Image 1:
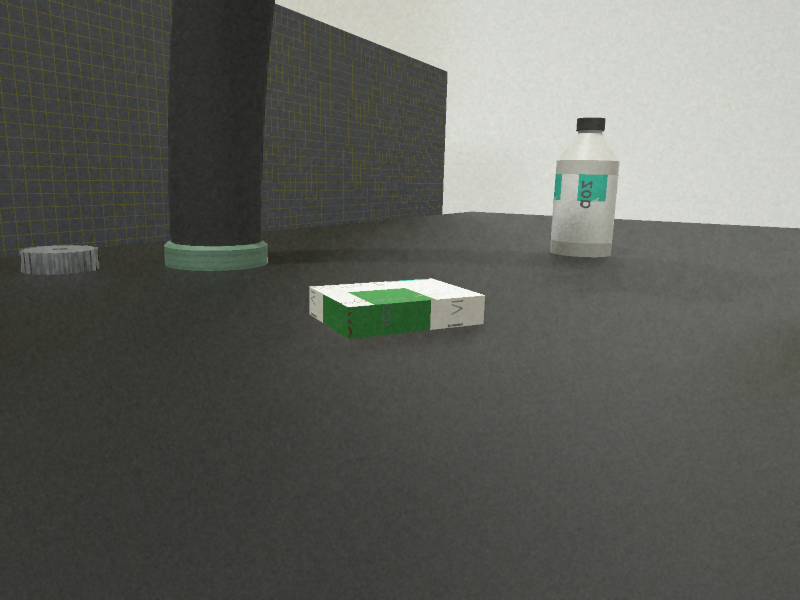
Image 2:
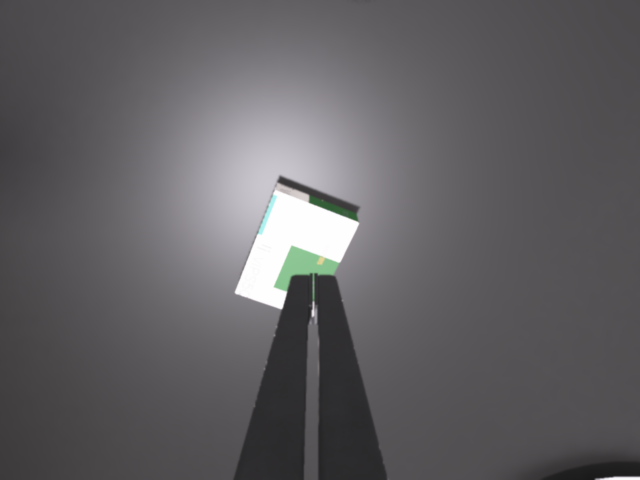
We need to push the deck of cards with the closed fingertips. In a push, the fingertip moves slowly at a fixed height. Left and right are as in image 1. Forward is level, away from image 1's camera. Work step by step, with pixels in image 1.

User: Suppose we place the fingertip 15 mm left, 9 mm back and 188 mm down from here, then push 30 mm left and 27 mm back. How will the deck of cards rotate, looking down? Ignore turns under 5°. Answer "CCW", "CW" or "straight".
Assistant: Center of mass: (395, 305)
Path: (475, 292) to (432, 300)
The line of the push goes through the center of mass.
That leaves almost no lever to turn it.
Answer: straight
